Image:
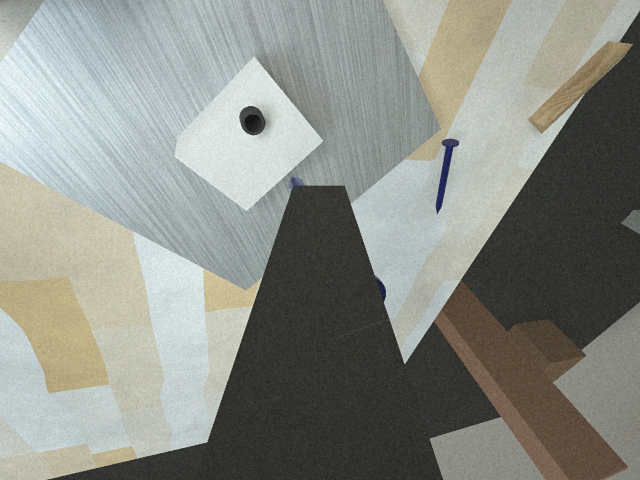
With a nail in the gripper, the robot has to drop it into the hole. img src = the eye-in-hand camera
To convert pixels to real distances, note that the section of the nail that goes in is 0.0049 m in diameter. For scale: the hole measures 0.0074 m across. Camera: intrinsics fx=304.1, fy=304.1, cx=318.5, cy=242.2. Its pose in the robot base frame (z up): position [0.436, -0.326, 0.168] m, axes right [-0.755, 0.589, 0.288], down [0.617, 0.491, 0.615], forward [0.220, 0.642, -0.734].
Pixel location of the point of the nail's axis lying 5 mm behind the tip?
(295, 182)
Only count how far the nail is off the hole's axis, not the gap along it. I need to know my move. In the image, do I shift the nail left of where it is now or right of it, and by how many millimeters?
Left of it, 5.0 mm
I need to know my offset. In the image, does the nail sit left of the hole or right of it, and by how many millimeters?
Right of it, 5.0 mm
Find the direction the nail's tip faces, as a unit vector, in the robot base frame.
[0.04, 0.11, -0.99]
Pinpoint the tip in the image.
(292, 176)
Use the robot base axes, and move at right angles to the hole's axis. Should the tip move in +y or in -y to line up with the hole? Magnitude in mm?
6.5 mm -y
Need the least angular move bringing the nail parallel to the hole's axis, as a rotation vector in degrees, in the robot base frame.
[-6, 2, 0]
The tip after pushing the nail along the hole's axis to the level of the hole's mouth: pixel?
(269, 129)
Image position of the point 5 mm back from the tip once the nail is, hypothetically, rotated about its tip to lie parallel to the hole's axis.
(295, 183)
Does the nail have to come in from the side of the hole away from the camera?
Yes
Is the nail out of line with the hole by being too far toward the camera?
No
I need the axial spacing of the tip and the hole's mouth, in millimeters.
43.9
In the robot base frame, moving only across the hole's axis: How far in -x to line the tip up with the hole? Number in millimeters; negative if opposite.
-2.9
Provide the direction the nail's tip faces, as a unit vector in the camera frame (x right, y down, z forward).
[-0.25, -0.53, 0.81]
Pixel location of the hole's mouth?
(253, 123)
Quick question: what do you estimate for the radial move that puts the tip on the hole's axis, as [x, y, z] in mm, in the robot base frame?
[2.9, -6.5, 0.0]
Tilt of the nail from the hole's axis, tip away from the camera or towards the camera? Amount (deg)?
7° away
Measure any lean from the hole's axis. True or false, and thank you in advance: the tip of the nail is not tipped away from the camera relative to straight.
False
